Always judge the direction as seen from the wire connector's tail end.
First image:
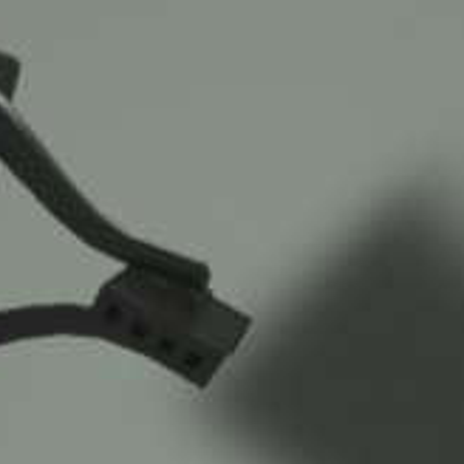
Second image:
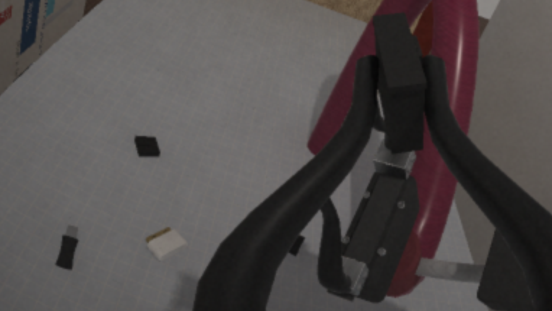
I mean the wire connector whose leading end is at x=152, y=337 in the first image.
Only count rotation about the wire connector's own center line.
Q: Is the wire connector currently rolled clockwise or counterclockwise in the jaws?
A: Counterclockwise
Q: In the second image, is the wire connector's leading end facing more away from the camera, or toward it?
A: Away
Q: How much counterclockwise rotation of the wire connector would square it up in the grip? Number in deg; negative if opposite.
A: -10
